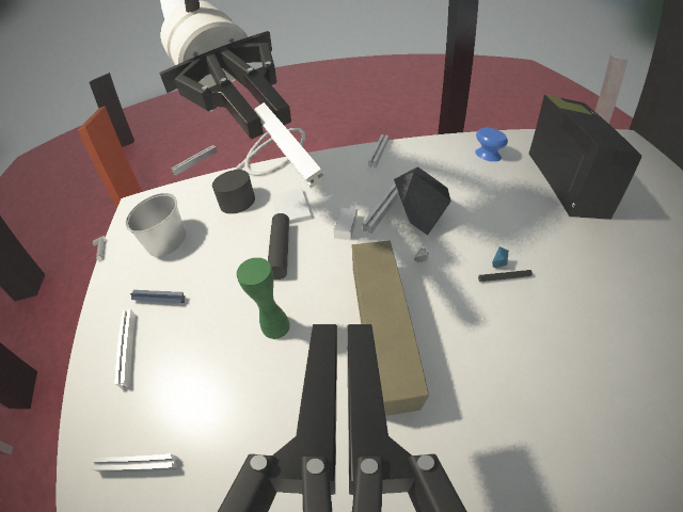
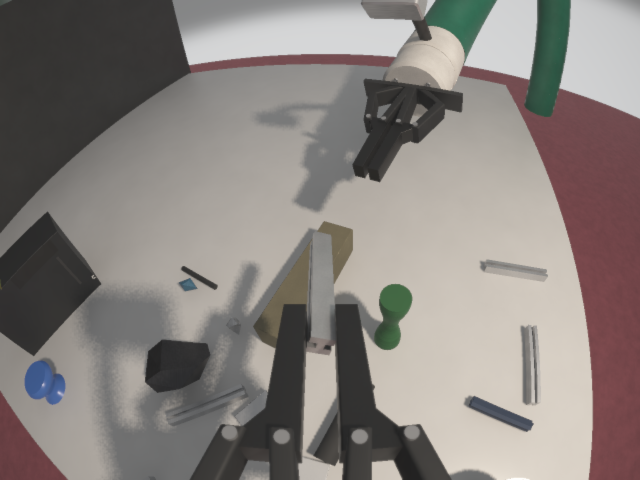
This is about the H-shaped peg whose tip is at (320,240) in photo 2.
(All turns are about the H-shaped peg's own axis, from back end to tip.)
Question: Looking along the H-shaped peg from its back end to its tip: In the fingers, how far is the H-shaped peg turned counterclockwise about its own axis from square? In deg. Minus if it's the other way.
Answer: -15
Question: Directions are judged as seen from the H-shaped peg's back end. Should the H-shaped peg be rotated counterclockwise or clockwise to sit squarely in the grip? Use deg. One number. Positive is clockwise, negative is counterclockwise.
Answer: -15
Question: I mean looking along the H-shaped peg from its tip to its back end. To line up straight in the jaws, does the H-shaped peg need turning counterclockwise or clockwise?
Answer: Clockwise
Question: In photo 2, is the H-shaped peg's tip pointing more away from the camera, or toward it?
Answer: Away
